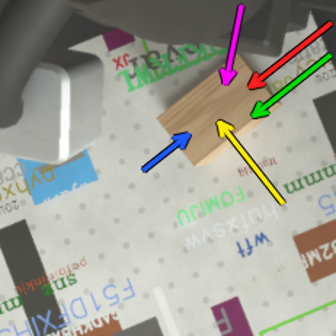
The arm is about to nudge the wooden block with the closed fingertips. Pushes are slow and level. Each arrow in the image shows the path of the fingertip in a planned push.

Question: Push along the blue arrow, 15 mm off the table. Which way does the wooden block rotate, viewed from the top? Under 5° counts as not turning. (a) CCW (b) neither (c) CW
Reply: b
